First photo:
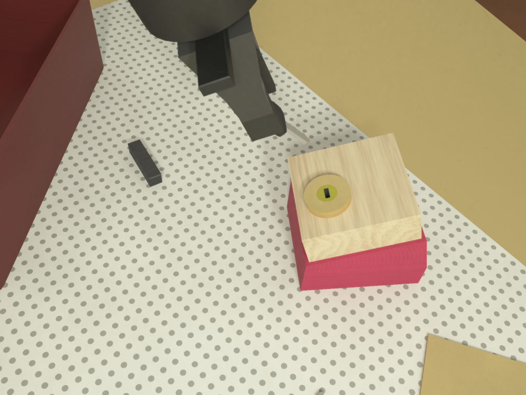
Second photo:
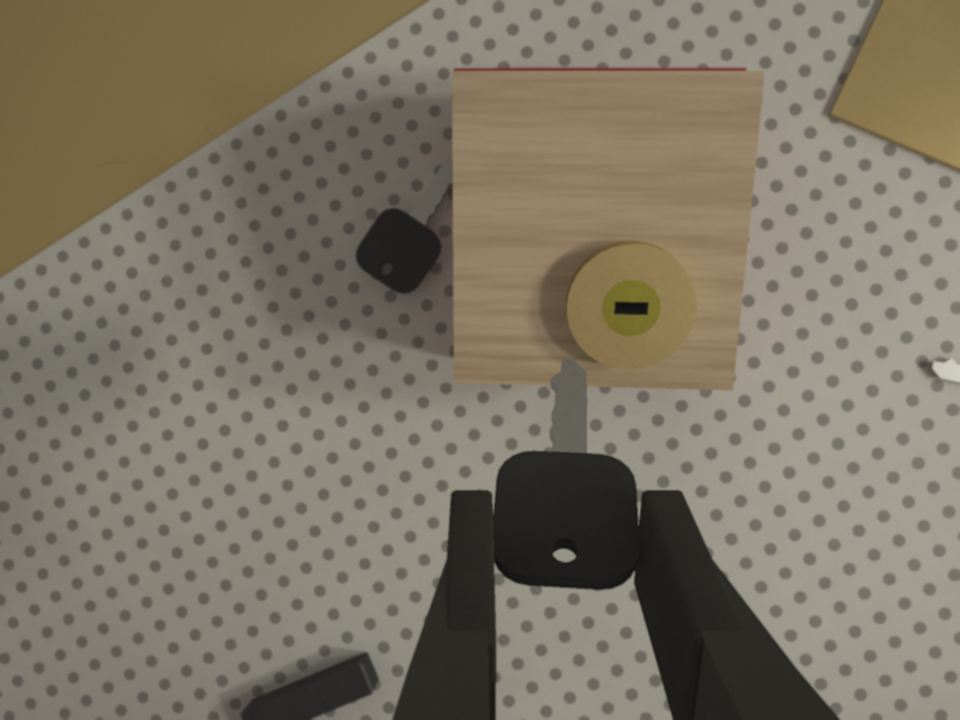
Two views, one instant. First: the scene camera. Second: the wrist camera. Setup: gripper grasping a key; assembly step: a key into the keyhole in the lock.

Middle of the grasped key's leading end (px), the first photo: (308, 141)
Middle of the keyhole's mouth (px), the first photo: (326, 193)
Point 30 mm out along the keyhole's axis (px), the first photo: (319, 162)
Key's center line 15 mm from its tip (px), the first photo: (291, 129)
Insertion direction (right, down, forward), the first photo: [0.23, 0.58, 0.78]
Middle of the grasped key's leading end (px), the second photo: (567, 363)
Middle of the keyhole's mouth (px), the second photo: (631, 308)
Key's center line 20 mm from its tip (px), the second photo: (566, 451)
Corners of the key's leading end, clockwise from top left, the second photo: (562, 359), (573, 359), (572, 368), (561, 367)
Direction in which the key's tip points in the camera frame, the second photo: [0.09, -0.74, 0.66]
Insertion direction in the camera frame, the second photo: [0.08, -0.28, 0.96]
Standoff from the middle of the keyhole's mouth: 3.3 cm
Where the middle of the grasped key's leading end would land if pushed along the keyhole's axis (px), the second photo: (563, 322)
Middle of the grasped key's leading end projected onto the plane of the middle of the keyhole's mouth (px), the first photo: (317, 175)
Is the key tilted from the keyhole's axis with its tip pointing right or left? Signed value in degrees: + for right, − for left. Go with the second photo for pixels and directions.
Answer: 1
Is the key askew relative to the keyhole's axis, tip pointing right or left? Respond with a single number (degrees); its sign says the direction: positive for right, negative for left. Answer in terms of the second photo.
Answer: 1
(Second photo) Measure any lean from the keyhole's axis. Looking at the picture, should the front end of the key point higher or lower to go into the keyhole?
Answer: lower
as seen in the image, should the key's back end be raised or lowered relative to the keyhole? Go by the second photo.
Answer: it should be raised.
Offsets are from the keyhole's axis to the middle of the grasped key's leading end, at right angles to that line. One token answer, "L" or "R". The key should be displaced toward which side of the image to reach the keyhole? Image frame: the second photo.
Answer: R
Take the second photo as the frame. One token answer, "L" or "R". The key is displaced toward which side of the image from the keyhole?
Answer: L
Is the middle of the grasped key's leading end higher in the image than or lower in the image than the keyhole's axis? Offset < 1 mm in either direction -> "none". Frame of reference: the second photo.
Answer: Lower
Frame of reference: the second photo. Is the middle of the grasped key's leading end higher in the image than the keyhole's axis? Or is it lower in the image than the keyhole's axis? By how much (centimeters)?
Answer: 0.4 cm lower
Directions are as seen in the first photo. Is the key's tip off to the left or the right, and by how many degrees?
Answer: The right, 32°
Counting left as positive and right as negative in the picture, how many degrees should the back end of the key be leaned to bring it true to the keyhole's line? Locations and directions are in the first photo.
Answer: -32°
